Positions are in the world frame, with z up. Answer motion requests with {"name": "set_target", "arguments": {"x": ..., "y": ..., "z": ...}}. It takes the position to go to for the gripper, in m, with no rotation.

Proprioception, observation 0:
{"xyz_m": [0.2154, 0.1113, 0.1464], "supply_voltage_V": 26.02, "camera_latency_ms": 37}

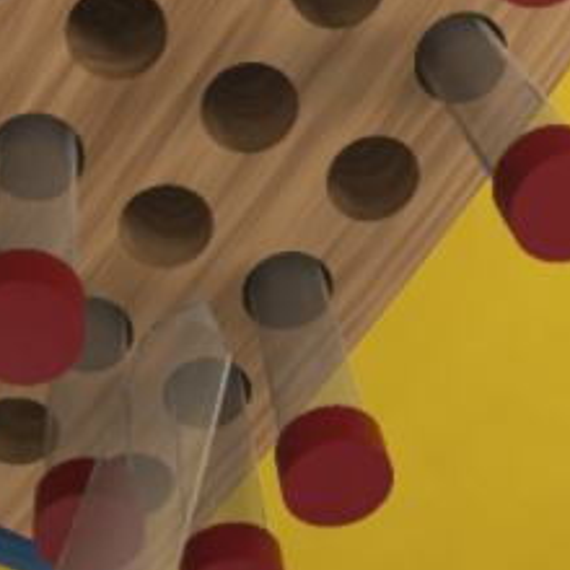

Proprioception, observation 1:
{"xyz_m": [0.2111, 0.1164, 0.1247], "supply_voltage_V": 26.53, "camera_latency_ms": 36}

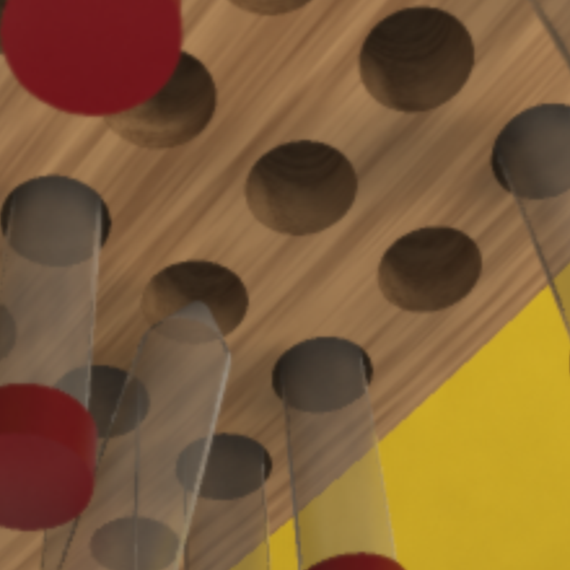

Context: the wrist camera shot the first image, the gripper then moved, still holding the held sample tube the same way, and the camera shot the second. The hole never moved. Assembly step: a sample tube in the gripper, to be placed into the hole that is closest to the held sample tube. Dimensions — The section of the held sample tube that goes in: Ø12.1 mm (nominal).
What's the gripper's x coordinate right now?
0.2111

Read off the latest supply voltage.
26.53 V
